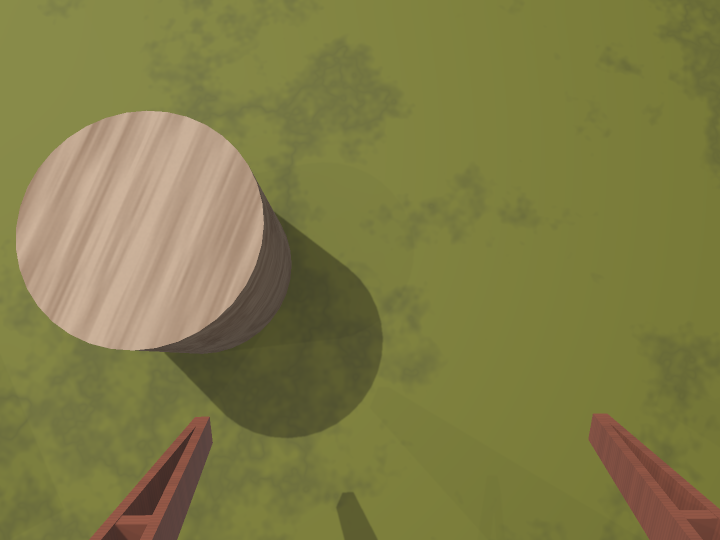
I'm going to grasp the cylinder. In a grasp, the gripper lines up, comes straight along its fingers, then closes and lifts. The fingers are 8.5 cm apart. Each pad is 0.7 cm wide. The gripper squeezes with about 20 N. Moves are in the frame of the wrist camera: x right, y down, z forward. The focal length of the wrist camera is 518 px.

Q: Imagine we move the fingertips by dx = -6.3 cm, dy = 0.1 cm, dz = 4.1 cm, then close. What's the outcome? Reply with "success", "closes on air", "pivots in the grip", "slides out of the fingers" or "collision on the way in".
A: closes on air

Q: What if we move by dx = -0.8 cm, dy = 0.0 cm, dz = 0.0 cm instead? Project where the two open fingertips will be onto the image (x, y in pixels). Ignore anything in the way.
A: [177, 429] and [557, 426]

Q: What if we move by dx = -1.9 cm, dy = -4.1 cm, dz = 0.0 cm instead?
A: [126, 244] and [506, 242]

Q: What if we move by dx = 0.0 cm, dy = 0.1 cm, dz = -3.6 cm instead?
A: [143, 512] and [694, 507]

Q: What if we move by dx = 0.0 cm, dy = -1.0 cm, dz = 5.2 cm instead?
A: [257, 350] and [519, 348]

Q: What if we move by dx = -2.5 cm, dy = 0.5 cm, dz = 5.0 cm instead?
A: [176, 398] and [442, 396]
